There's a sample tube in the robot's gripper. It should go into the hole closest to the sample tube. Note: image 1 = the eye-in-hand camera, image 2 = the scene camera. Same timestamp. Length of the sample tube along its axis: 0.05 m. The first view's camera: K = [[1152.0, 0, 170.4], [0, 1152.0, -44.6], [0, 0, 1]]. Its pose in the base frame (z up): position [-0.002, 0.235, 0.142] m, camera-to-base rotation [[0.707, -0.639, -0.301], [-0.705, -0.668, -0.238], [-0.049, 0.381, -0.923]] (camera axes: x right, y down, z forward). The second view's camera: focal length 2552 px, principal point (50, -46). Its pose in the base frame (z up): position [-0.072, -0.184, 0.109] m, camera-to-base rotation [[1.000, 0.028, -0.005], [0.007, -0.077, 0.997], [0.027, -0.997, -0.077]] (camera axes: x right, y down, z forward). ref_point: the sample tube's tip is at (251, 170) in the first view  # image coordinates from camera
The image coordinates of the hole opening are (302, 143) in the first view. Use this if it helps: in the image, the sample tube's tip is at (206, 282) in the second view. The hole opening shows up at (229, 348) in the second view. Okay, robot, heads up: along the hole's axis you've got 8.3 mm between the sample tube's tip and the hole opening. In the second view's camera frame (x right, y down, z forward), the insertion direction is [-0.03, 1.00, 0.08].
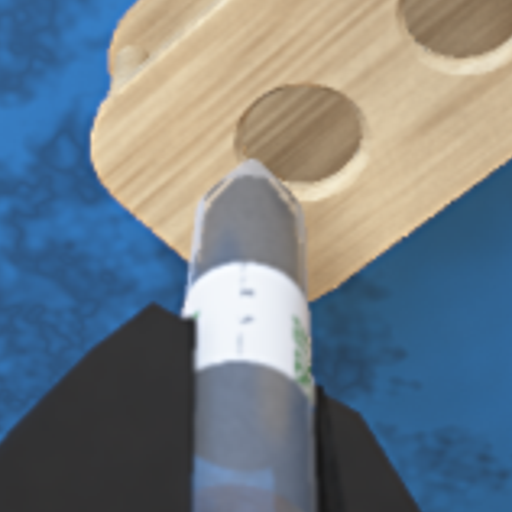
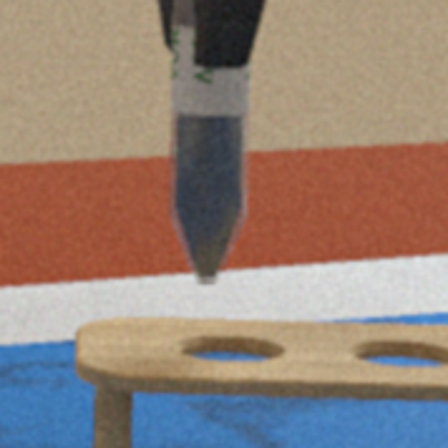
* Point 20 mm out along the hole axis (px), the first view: (313, 247)
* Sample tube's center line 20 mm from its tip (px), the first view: (247, 282)
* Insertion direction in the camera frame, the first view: [0.05, -0.38, 0.92]
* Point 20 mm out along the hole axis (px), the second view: (234, 210)
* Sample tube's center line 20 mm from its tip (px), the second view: (209, 145)
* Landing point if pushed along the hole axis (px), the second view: (204, 339)
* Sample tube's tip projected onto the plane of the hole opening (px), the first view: (250, 131)
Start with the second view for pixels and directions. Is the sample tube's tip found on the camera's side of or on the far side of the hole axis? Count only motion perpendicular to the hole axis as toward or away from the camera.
Far side
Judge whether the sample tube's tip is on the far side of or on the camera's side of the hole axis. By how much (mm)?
5.1 mm to the far side
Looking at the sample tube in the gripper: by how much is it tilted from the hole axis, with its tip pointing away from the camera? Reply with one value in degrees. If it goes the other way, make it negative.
-2
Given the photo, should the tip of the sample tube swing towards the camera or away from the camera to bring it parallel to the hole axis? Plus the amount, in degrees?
2 deg away
